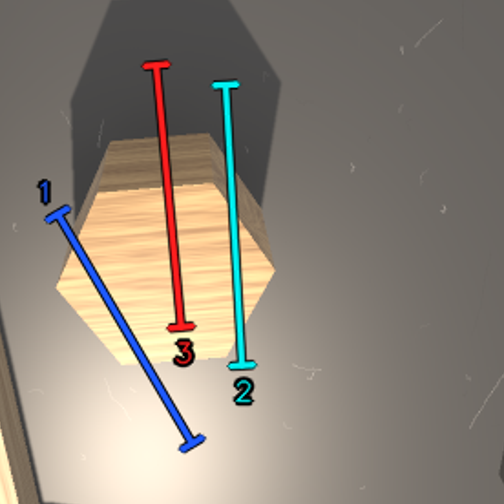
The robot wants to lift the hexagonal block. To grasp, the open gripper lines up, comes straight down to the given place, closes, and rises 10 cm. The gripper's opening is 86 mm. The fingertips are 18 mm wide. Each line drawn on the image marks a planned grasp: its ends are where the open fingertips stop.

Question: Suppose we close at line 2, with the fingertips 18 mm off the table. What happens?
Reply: It's held firmly, and lifts cleanly.
